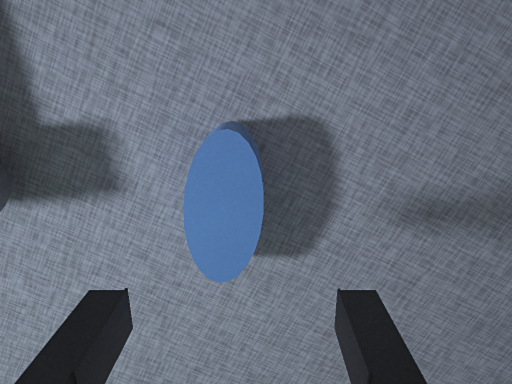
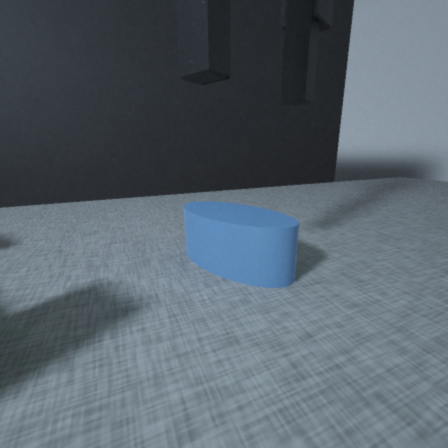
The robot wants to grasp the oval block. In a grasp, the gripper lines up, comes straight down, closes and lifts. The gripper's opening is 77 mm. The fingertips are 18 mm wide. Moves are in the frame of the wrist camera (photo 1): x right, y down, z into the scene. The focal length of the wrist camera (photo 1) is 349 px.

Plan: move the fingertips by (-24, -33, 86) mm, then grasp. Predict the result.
It's held firmly, and lifts cleanly.

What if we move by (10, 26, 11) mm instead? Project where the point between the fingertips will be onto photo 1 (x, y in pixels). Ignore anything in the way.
(260, 361)

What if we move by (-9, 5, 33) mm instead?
(218, 296)

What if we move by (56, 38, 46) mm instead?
(349, 353)

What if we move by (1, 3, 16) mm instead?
(238, 302)

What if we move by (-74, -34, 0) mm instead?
(35, 217)

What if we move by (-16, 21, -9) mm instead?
(185, 375)

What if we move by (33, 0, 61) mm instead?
(300, 272)
